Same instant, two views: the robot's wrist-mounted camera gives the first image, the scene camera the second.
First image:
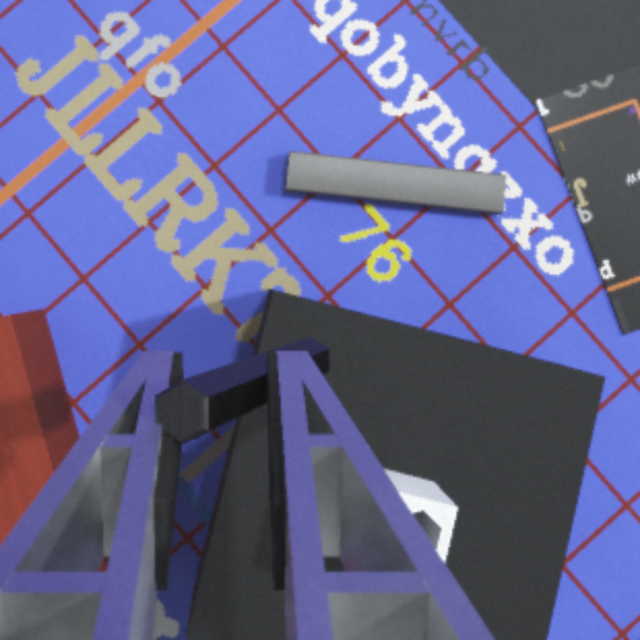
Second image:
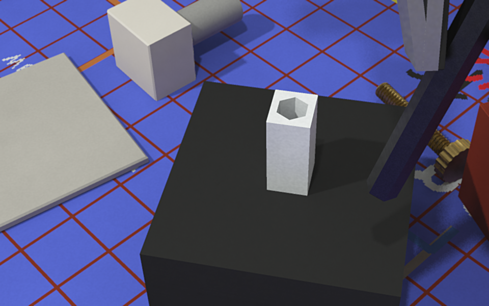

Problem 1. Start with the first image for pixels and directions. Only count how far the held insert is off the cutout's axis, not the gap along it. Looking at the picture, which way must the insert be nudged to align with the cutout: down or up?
Down
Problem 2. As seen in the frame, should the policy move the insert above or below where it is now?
Below
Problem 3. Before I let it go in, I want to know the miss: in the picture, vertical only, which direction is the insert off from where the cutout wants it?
Up
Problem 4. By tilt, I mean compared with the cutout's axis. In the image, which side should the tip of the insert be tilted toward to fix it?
Left
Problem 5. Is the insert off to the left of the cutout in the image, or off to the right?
It's off to the left.
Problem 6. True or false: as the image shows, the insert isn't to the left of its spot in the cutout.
False
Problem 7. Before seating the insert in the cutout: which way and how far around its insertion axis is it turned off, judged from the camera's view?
counterclockwise 14°
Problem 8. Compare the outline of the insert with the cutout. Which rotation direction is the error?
Counterclockwise
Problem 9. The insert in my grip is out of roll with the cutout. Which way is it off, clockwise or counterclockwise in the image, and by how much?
Counterclockwise, by 14°.
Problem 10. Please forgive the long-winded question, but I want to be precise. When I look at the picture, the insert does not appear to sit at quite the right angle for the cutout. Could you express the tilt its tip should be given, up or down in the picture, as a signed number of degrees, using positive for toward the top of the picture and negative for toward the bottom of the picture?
-2°
